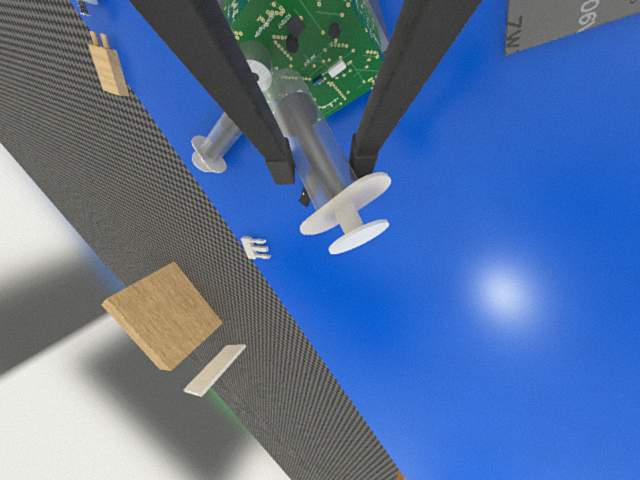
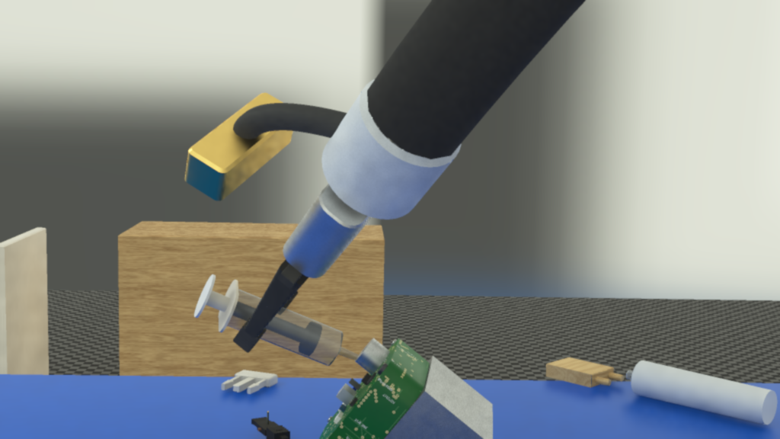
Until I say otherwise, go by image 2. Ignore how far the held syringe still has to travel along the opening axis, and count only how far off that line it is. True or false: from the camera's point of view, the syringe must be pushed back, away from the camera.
True
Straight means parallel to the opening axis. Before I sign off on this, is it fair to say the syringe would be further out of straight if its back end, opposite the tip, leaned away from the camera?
No
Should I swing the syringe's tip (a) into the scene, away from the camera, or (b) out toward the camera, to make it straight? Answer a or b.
b
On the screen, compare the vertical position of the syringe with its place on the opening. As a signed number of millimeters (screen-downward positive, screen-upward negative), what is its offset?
+7 mm
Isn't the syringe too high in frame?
No
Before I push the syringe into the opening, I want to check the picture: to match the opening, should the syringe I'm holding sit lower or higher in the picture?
higher
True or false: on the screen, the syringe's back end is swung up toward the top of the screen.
False
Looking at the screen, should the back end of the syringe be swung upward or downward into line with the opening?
upward
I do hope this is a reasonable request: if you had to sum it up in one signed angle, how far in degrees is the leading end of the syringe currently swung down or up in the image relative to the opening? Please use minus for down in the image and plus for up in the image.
+16°
